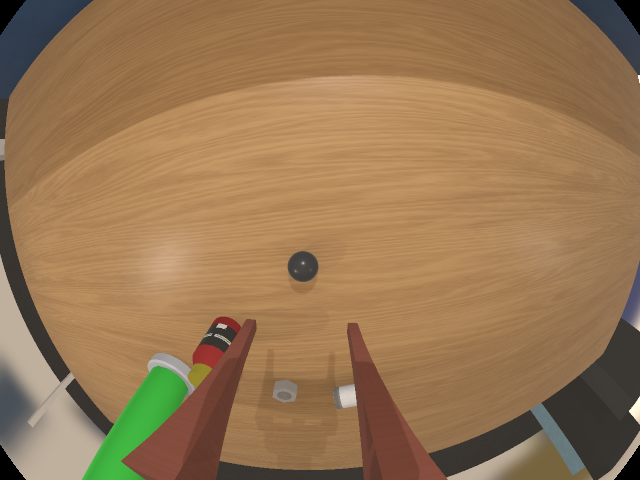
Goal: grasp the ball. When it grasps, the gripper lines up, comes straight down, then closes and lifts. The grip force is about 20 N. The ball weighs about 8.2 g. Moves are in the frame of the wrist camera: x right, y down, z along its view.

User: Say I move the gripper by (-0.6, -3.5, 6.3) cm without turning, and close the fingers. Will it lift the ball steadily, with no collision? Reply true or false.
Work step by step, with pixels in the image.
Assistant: Open fingertips: (266, 263) and (333, 265)
Their height above the table: 2.5 cm
Way in: clear.
The fingers overlap it by 0.4 cm from their tips.
They meet a corner or a slope.
That's too steep for friction to hold.
Answer: false

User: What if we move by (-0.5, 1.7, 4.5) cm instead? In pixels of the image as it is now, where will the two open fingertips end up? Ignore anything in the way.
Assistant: (264, 324) and (334, 326)

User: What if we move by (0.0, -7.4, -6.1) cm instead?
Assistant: (213, 195) and (367, 196)

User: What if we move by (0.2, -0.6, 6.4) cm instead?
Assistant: (276, 294) and (342, 295)
